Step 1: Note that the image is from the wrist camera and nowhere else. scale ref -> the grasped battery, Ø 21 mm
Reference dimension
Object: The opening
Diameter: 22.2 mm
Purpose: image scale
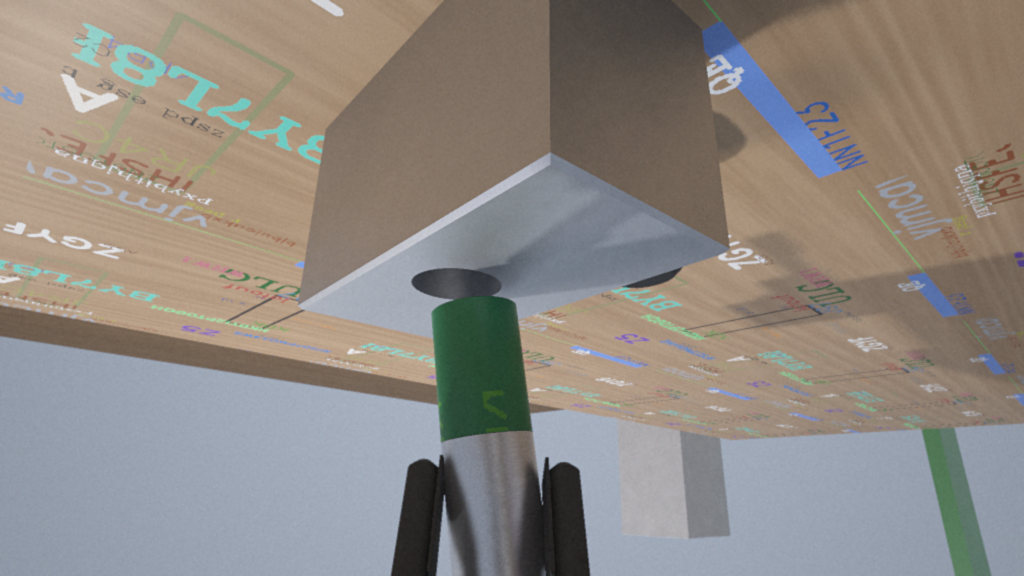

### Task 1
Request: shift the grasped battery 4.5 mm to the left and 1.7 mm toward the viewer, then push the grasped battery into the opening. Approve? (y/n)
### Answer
No. Swing the grasped battery's tail end 7.9° to the left, pivoting on its tip. Then make that move, and guide it straight in.
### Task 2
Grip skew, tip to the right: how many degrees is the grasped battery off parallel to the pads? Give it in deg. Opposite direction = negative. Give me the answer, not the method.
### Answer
-7.9
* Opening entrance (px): [456, 285]
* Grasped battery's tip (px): [474, 309]
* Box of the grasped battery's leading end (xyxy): [431, 294, 516, 322]
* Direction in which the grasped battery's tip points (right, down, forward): [-0.12, -0.93, 0.34]
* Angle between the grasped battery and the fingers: 30.7°
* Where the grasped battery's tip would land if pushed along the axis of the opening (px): [474, 288]
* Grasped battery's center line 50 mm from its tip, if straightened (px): [464, 531]
